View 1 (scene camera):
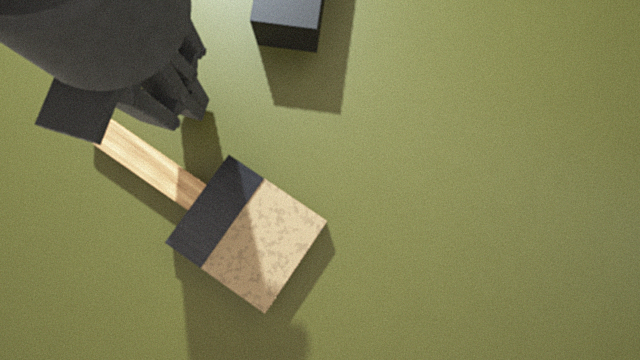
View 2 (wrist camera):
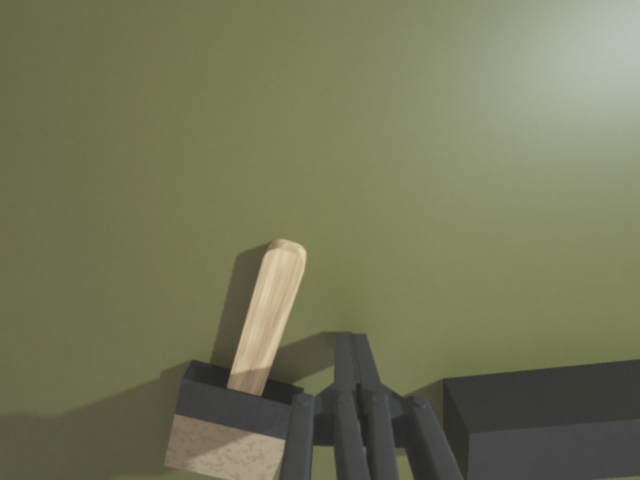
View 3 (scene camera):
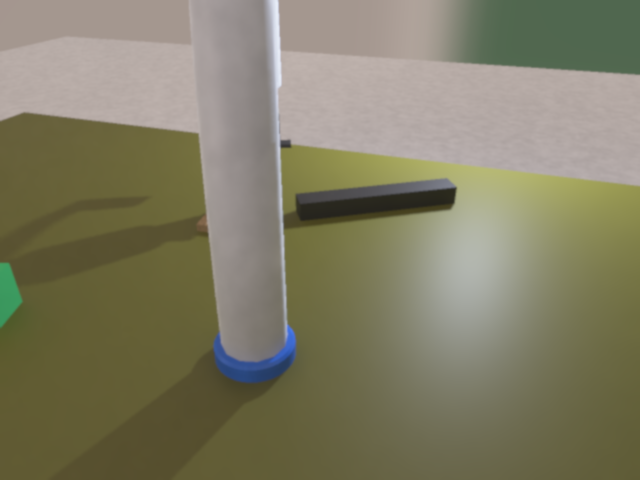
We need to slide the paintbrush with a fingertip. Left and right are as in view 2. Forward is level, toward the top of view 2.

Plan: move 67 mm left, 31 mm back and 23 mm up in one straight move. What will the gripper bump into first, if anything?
Nothing

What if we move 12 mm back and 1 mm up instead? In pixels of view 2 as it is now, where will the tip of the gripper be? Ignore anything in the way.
(349, 366)
